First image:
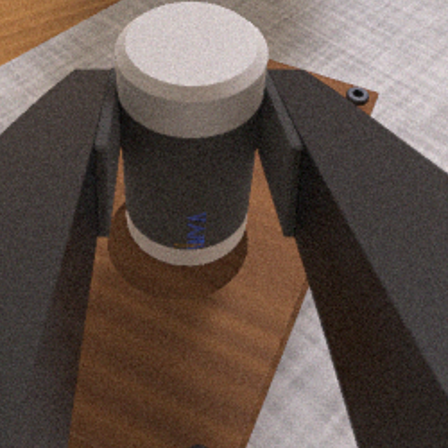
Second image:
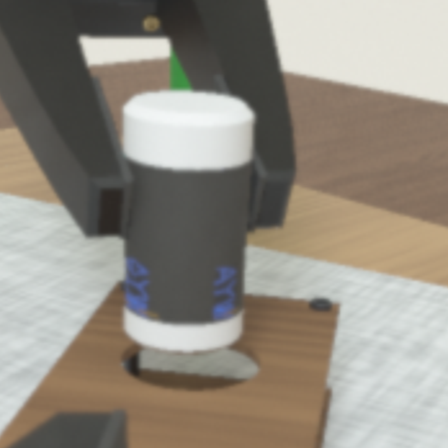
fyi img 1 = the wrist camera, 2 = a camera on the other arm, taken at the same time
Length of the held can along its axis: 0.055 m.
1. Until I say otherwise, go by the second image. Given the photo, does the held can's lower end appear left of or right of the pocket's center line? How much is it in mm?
left, 1.9 mm
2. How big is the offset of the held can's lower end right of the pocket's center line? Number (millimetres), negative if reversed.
-1.9
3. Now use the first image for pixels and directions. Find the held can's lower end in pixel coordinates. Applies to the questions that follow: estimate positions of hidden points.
(186, 219)
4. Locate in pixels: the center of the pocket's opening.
(177, 237)
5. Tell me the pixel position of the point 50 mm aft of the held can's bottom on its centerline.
(190, 62)
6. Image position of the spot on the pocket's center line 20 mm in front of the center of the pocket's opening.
(178, 186)
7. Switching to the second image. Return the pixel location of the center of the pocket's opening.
(190, 360)
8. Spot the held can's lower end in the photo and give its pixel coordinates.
(183, 334)
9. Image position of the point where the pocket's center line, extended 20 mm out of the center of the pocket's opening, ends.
(192, 284)
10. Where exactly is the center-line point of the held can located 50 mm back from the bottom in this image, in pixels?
(188, 127)
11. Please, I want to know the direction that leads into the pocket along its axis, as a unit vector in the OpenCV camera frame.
[-0.05, 0.86, 0.50]
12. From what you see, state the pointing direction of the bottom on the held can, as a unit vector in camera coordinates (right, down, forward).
[-0.06, 0.86, 0.50]
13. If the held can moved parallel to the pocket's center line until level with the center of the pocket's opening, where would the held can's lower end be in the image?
(182, 361)
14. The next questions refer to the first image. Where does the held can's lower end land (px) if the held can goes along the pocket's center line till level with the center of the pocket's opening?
(185, 236)
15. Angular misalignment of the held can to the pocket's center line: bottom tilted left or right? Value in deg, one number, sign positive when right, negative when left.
0
